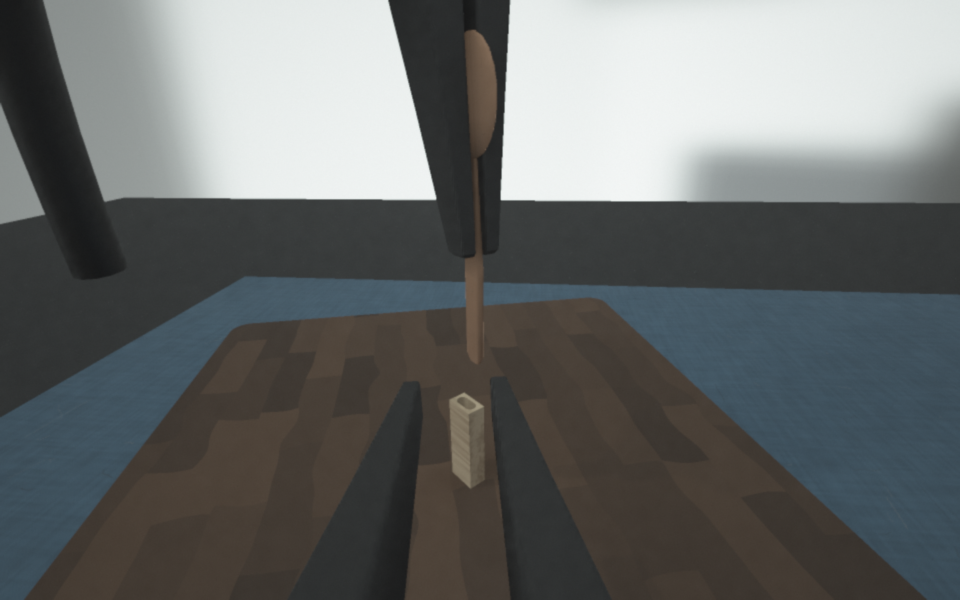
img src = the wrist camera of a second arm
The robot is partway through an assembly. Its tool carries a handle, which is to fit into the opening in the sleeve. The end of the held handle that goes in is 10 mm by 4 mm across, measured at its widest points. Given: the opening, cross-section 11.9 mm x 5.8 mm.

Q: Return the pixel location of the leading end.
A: (475, 361)

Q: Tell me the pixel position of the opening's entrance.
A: (466, 403)

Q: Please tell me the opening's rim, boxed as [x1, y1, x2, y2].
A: [456, 396, 476, 409]

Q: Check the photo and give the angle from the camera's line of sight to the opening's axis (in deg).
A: 55°

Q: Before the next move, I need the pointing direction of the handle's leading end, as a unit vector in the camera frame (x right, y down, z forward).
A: [0.01, 0.91, 0.42]

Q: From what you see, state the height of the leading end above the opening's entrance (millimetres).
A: 27.2 mm

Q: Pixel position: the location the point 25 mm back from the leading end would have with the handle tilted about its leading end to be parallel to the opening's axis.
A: (474, 311)

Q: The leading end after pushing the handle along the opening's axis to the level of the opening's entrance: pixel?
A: (476, 410)

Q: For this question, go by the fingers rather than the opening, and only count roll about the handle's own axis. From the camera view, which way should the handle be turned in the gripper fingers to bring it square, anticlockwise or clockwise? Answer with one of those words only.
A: clockwise

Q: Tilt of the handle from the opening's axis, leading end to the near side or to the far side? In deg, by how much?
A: Far side, 2°

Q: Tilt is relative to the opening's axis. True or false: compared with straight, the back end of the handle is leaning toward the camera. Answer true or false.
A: true

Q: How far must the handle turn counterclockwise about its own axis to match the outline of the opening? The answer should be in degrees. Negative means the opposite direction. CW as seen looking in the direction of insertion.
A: 1

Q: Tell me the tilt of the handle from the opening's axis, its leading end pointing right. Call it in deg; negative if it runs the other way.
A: 0

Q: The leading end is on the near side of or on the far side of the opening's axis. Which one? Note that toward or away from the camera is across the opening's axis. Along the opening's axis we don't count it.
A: Near side

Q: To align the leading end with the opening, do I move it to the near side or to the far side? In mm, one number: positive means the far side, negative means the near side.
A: 6.3
